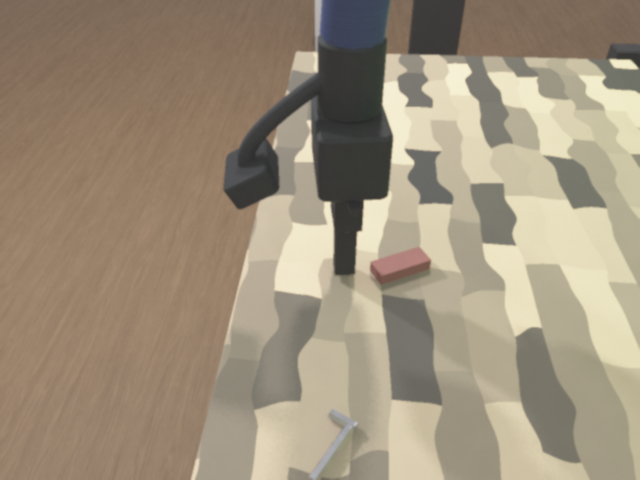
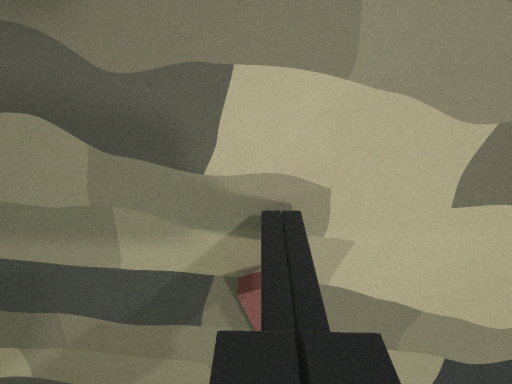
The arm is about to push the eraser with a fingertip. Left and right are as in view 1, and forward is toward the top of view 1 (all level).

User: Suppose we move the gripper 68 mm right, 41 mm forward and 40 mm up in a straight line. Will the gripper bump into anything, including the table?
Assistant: No.
